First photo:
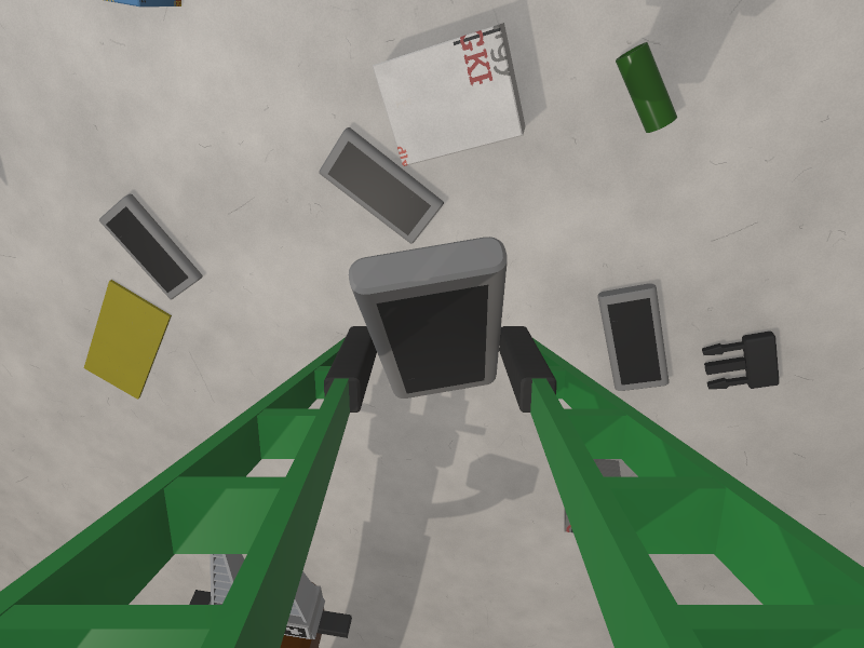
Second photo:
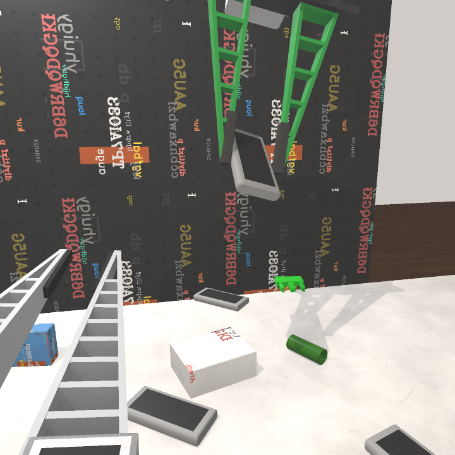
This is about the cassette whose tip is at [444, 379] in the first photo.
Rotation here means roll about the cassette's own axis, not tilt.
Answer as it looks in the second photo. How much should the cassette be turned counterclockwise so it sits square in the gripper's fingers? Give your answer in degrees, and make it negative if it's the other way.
9
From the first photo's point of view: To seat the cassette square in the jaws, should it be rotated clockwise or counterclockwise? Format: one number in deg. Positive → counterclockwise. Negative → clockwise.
-9
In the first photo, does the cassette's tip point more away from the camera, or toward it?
away
